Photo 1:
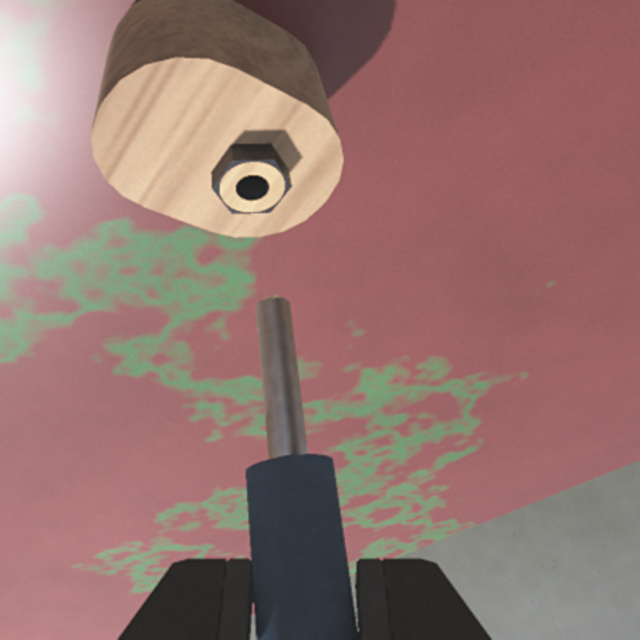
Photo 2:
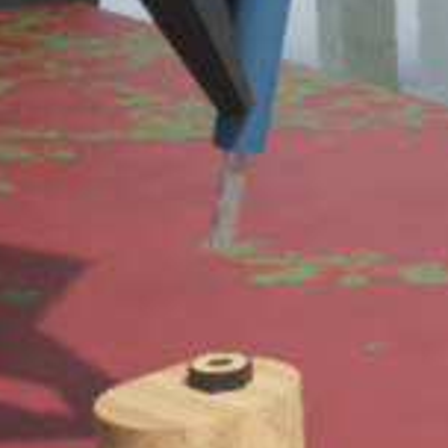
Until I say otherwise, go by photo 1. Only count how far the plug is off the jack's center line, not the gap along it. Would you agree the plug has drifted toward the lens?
No
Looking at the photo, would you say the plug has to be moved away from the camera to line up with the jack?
No
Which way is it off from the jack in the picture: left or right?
Right
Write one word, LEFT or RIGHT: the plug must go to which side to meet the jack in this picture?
LEFT
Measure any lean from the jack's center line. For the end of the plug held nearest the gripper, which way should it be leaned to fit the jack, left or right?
right
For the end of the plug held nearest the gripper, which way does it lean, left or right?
left
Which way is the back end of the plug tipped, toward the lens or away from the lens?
Away from the lens
